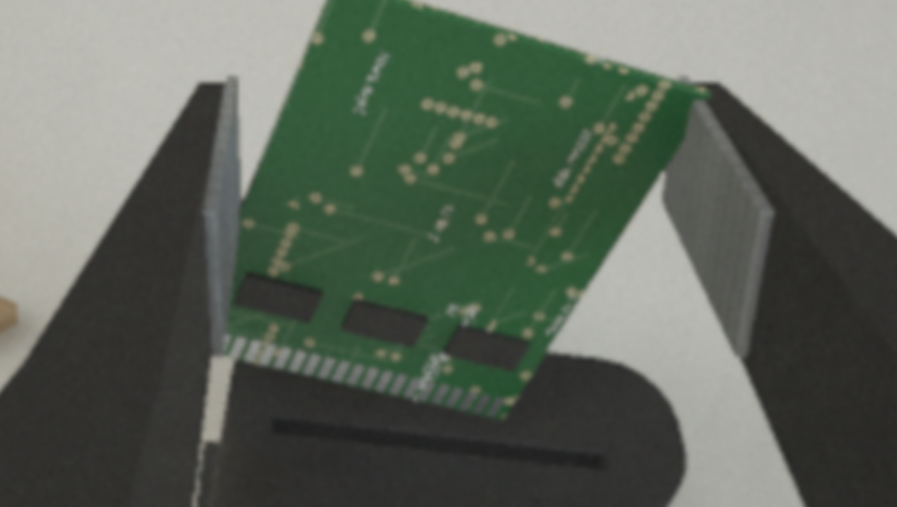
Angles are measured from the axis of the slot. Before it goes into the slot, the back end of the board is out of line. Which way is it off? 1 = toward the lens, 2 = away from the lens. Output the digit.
2
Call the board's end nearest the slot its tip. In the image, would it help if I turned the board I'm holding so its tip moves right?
Yes
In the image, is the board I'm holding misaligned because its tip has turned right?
No
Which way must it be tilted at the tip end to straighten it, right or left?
right
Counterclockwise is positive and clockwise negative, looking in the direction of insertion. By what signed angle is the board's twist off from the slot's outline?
+2°
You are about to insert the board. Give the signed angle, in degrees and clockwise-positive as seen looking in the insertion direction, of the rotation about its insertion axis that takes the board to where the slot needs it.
+2°
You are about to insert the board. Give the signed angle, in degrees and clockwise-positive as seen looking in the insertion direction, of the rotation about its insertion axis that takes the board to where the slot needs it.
+2°
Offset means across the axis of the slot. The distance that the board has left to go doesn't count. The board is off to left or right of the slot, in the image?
Left
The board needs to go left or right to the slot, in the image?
Right
